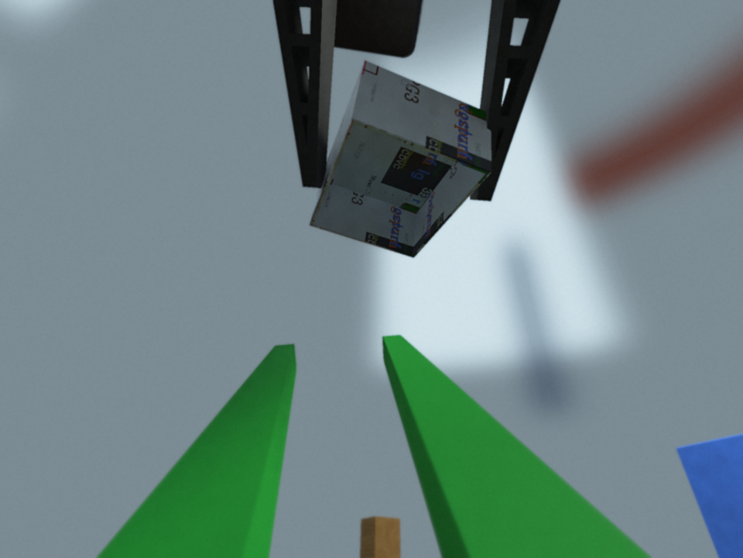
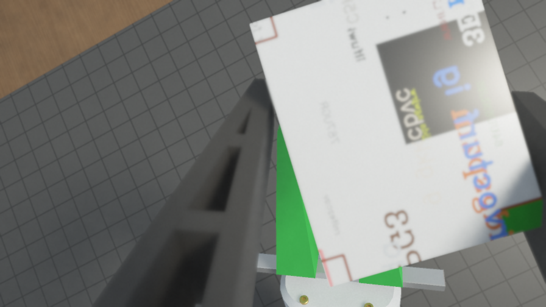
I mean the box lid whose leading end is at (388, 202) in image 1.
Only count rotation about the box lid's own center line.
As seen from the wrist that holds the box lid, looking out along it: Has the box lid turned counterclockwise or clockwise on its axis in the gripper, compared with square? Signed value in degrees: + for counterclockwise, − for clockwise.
20.4
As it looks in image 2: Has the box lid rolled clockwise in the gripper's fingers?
No
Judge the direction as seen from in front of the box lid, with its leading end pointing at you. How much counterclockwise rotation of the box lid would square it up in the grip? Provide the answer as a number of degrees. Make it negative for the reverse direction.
20.4
